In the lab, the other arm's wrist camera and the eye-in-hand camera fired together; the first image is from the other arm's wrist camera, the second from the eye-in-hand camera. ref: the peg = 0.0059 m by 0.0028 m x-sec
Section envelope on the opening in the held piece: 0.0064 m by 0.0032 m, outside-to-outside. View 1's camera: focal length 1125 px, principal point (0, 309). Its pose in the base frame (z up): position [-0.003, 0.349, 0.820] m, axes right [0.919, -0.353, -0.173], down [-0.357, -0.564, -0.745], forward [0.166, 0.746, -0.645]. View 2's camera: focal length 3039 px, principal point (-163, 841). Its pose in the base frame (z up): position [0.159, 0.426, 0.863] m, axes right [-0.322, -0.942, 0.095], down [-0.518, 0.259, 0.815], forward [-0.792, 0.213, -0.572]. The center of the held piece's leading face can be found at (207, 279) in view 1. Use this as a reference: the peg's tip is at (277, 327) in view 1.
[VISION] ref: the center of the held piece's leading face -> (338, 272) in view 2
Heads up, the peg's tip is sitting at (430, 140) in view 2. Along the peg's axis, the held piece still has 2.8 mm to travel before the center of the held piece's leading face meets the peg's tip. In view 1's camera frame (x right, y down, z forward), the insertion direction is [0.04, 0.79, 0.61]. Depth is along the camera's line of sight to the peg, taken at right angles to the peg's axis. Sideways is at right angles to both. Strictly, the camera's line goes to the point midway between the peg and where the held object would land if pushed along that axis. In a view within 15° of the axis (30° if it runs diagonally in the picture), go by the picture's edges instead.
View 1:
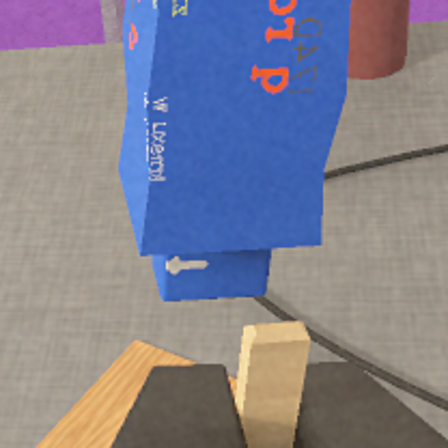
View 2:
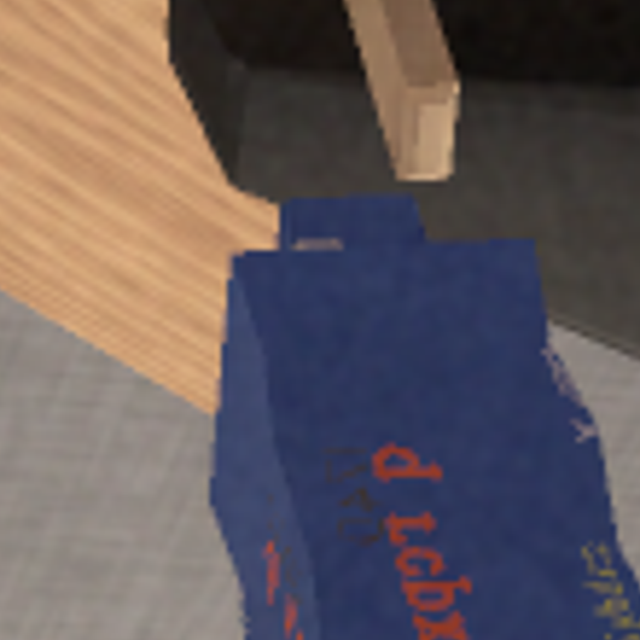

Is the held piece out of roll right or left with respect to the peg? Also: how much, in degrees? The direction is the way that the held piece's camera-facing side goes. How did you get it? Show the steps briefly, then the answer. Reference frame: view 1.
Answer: Across its leading end, its midline runs from (155, 282) to (258, 276)
Matched to the peg, that would run from (156, 283) to (258, 275)
So it's rolled about 2° left
Final answer: 2° left
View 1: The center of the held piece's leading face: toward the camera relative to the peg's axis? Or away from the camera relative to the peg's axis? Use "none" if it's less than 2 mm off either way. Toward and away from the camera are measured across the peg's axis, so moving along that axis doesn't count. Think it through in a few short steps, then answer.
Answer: View 1: leading end at (207, 279), peg at (277, 327)
View 2: leading end at (338, 272), peg at (430, 140)
Let g be the gap along the axis, d the offset away from view 1's camera, and s the offset to the right in view 1
s ≈ -7.3 mm
In view 1 it looks 3.8 mm out along the axis: 0.79 g + 0.62 d + 0.03 s = 3.8
In view 2 it looks 5.0 mm out along the axis: 0.6 g - 0.48 d - 0.64 s = 5.0
Solving: g = 2.8 mm, d = 2.9 mm
Final answer: Away
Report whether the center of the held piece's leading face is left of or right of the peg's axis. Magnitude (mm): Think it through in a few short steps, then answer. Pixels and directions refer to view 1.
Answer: Leading end at (207, 279), peg at (277, 327)
Gap along the axis ≈ 2.8 mm
Pushed straight on, it lands at (205, 301)
Its miss has a component of 75.0 px left
Scale that way ≈ 10.23 px/mm
Offset = 75.0 / 10.23 = 7.3 mm
Final answer: 7.3 mm left
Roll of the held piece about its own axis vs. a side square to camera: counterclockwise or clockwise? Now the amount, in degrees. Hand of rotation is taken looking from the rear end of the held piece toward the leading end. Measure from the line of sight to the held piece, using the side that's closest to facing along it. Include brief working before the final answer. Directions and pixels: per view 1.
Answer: Across its leading end, its midline runs from (155, 282) to (258, 276)
Square to the camera, that would run from (155, 274) to (260, 283)
So it's rolled about 14° counterclockwise
Final answer: 14° counterclockwise
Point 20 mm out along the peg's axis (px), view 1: (303, 149)
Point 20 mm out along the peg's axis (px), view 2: (504, 375)
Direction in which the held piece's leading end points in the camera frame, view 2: [-0.05, -0.73, 0.68]
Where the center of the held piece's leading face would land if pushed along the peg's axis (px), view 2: (329, 241)
